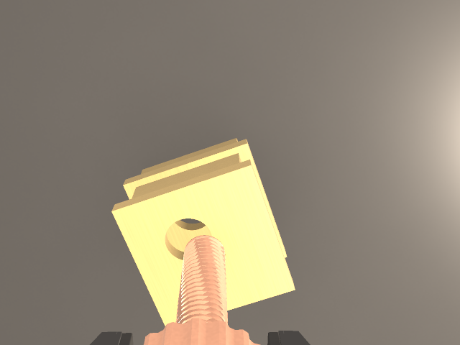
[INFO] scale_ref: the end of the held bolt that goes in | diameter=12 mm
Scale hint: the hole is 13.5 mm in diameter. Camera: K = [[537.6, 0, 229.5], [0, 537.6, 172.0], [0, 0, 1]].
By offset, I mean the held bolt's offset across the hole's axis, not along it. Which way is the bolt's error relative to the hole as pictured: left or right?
Right
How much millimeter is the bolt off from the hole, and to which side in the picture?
4.8 mm to the right
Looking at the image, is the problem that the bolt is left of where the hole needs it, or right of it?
It's right of it.
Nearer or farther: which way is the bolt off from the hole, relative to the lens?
Farther
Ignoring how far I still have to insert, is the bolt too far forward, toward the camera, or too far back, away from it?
It's too far back.
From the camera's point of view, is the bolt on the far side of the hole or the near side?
The far side
